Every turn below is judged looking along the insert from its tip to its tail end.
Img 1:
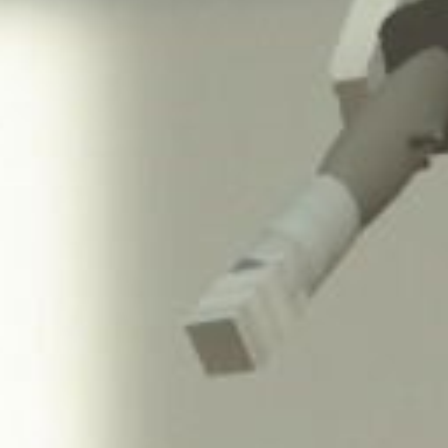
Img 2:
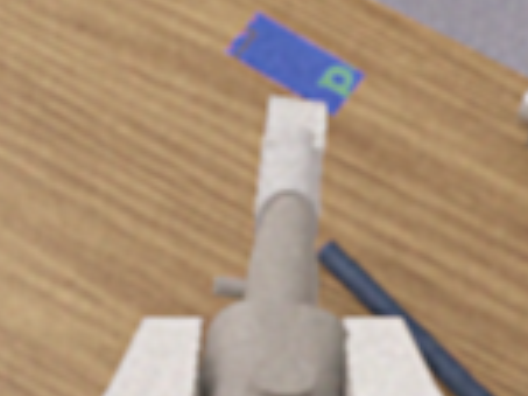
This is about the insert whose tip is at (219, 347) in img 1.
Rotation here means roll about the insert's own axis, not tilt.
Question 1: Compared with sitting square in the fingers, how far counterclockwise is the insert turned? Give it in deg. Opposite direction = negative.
8
